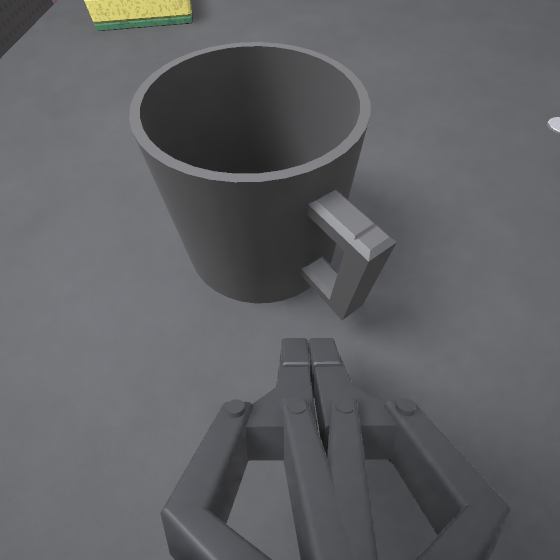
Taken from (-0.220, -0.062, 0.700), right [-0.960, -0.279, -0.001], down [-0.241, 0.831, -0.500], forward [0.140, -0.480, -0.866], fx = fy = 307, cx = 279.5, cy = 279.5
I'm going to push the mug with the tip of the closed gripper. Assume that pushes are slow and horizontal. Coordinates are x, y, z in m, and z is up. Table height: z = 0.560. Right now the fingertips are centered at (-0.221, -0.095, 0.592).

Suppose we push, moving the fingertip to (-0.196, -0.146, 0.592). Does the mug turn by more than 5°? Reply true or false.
false

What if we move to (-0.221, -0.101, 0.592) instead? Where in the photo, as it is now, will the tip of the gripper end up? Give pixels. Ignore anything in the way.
(312, 339)

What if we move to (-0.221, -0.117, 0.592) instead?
(320, 301)

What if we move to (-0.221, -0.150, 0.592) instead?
(336, 237)
